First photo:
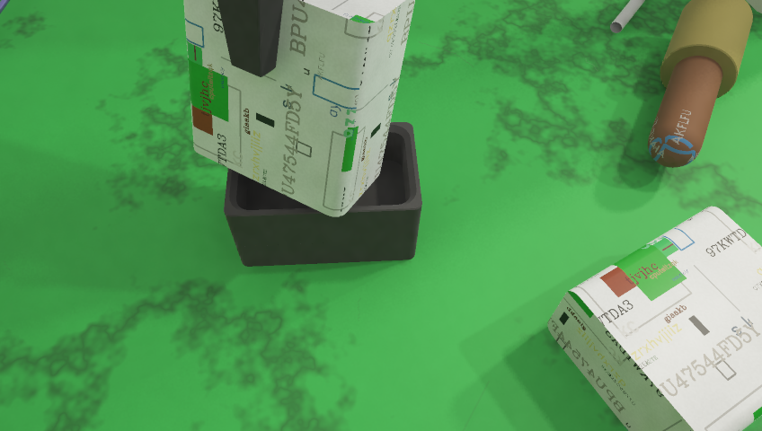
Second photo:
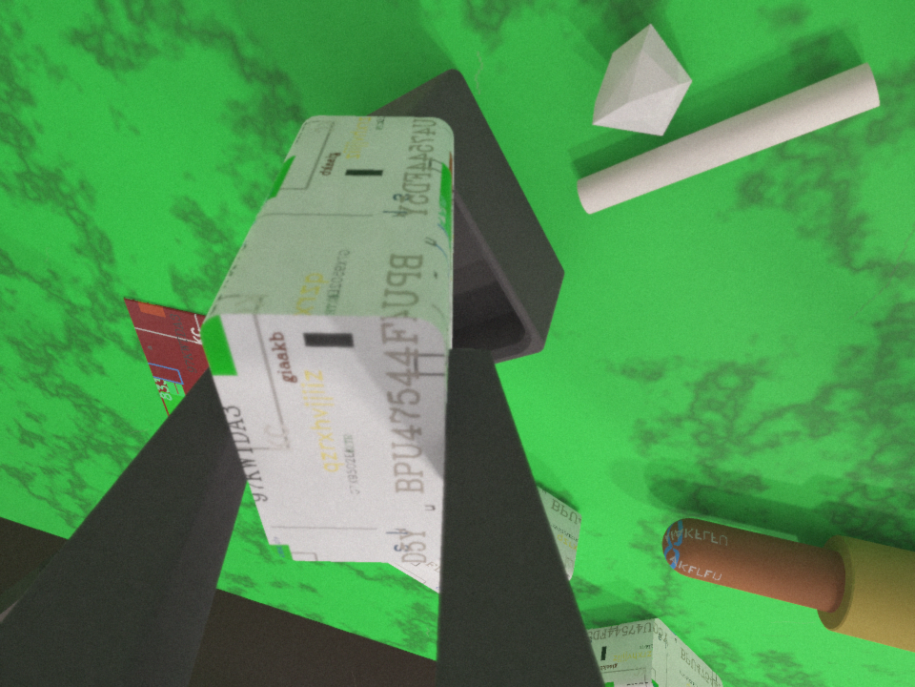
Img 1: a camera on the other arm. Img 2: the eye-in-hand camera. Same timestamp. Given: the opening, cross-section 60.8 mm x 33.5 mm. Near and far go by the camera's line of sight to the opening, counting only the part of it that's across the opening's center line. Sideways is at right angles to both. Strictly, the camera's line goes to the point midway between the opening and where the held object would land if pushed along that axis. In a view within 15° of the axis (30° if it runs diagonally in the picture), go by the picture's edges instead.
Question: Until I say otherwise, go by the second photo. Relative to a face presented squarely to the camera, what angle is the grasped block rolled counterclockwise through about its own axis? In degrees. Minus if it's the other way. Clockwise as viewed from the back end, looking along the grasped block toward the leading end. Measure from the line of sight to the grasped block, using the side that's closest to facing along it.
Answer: 12.7

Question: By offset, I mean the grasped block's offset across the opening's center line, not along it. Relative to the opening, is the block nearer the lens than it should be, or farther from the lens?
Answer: Nearer

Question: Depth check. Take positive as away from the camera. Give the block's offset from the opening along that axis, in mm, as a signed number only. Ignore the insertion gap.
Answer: -5.4

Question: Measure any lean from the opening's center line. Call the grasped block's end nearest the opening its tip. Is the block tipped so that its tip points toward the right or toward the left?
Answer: Its tip points toward the left.

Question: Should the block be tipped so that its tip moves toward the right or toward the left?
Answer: Its tip should move toward the right.

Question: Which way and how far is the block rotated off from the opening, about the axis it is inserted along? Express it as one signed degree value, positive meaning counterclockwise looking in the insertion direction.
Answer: -31.5°

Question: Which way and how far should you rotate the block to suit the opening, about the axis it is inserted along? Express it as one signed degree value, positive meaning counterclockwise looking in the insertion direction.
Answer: +31.5°

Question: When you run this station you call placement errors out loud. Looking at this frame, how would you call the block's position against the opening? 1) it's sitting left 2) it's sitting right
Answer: 1

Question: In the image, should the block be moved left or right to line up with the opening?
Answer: Right
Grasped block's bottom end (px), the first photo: [288, 159]
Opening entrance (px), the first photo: [323, 165]
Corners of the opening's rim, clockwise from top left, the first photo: [240, 133], [404, 128], [412, 200], [234, 207]
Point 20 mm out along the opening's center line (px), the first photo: [319, 128]
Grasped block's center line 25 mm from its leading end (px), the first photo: [292, 98]
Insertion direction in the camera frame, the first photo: [-0.02, 0.55, 0.83]
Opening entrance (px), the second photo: [418, 269]
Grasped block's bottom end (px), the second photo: [384, 240]
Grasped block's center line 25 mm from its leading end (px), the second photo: [372, 304]
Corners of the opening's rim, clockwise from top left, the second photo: [299, 190], [407, 134], [530, 344], [427, 372]
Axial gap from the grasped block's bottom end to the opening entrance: 4.8 mm
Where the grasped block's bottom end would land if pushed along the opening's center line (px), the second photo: [391, 230]
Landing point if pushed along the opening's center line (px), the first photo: [289, 167]

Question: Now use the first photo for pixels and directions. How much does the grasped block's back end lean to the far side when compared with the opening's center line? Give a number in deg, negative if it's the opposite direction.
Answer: 11.6

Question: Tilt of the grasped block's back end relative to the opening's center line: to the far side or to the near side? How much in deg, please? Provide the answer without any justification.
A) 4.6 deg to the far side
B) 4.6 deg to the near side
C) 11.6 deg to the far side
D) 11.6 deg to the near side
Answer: C
